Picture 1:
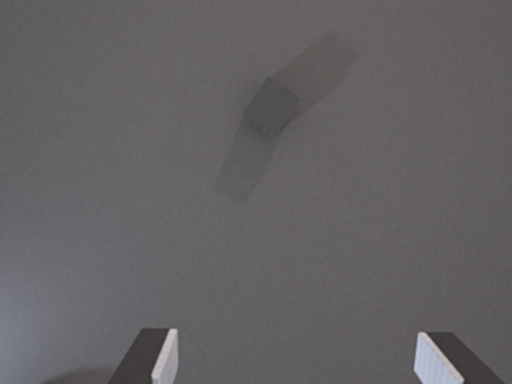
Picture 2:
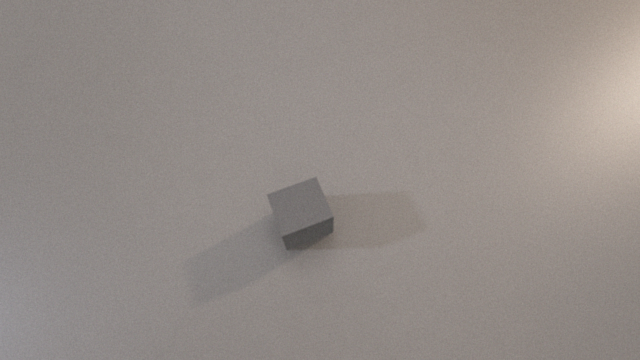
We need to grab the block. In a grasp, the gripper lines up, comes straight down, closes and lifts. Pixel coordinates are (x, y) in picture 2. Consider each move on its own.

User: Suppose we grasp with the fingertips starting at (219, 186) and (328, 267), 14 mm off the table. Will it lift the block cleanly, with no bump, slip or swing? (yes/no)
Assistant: no

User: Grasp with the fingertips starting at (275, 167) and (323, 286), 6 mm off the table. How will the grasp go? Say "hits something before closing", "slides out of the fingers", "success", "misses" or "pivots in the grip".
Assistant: success

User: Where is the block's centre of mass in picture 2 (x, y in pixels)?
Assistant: (301, 214)

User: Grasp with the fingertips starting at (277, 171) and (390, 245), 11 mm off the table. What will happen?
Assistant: It slips out as the fingers close.

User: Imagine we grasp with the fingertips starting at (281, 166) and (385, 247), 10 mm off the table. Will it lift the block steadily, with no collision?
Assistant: No

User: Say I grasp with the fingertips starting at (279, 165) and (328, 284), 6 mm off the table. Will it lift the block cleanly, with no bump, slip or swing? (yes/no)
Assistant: yes

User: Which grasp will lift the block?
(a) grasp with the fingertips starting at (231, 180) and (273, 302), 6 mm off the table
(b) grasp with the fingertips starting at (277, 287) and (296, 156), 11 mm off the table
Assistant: (b)

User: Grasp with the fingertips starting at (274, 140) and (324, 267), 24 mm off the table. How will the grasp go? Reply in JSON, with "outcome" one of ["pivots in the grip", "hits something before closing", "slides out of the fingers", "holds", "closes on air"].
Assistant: {"outcome": "closes on air"}
